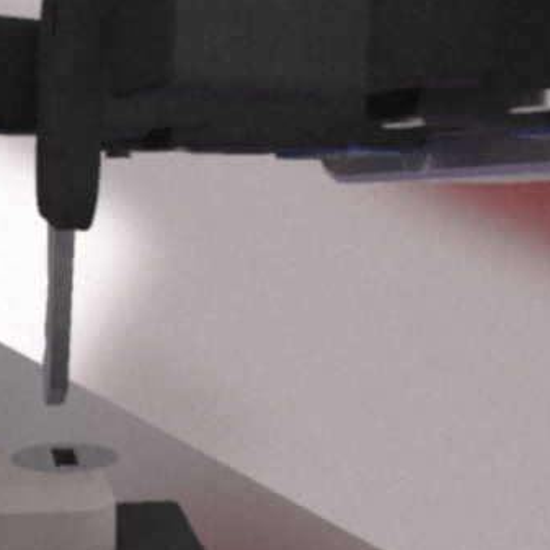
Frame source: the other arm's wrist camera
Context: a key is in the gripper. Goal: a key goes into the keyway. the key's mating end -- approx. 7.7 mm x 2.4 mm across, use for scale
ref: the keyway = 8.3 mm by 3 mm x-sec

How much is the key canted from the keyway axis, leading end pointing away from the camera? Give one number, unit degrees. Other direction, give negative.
6
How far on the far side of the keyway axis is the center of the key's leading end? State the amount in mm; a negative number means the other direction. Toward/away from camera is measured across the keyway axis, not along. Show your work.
Leading end at (53, 402), keyway at (64, 457)
Gap along the axis ≈ 6.4 mm
Pushed straight in, it lands at (54, 450)
Its miss has a component of 6.7 px farther from the camera
Scale that way ≈ 2.13 px/mm
Offset = 6.7 / 2.13 = 3.1 mm
Answer: 3.1
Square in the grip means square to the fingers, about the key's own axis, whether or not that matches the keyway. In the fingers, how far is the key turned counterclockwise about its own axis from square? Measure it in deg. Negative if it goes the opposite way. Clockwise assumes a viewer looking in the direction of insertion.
-23
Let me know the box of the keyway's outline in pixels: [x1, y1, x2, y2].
[50, 447, 79, 466]
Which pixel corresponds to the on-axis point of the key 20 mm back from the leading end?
(60, 245)
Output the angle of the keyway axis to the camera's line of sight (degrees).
74
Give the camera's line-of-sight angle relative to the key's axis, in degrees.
72
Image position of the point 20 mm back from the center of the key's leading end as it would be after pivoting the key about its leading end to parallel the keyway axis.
(50, 244)
